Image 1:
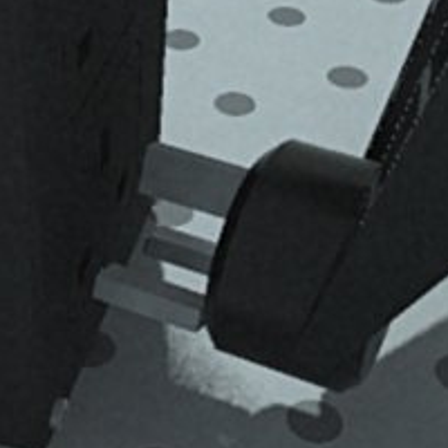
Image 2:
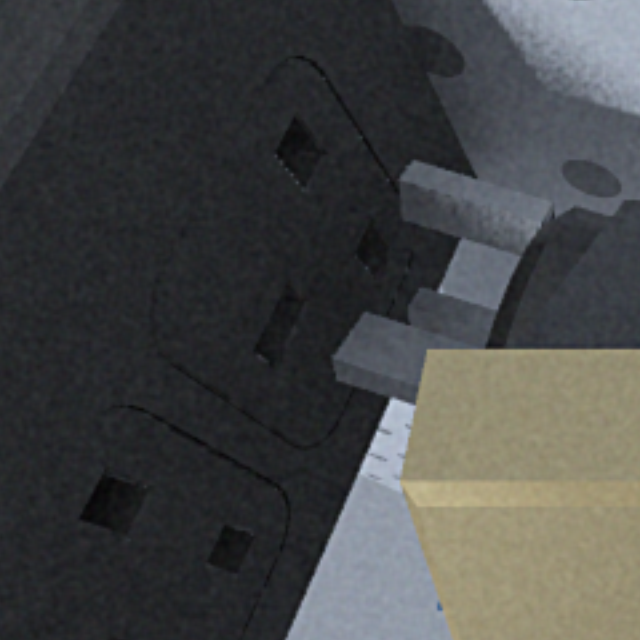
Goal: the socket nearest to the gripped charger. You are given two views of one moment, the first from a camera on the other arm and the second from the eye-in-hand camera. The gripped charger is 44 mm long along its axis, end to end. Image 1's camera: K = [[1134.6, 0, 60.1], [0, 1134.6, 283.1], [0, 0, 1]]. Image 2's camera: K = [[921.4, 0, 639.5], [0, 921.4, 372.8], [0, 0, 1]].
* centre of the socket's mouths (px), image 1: [105, 181]
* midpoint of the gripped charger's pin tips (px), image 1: [136, 207]
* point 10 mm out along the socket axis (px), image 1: [161, 192]
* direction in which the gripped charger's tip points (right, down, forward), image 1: [-0.88, -0.31, 0.35]
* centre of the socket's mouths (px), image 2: [309, 271]
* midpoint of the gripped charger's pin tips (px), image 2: [375, 302]
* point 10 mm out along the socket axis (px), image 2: [382, 289]
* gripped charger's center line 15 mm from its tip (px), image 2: [488, 338]
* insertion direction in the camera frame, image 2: [-0.95, -0.24, 0.22]
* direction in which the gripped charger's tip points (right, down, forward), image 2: [-0.95, -0.30, 0.07]
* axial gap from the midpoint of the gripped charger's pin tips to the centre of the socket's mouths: 7.0 mm
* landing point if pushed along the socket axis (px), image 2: [327, 289]
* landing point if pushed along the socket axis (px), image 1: [96, 199]

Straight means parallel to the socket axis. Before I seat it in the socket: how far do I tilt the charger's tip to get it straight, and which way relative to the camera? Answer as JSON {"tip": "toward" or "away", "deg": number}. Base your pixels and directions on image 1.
{"tip": "toward", "deg": 7}

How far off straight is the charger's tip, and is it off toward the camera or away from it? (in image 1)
7°, away from the camera

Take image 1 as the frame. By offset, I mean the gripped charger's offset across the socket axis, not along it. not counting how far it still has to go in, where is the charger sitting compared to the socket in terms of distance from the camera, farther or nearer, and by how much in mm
nearer, 3.8 mm

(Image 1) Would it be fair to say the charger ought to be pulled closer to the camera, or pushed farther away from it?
pushed

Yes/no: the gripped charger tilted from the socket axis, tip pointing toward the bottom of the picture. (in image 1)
no

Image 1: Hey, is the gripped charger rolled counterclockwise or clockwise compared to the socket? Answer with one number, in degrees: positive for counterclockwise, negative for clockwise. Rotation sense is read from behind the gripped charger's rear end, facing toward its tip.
-20

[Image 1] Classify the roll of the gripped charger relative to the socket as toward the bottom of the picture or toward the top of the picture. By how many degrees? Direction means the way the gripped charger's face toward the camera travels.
up, 20 degrees
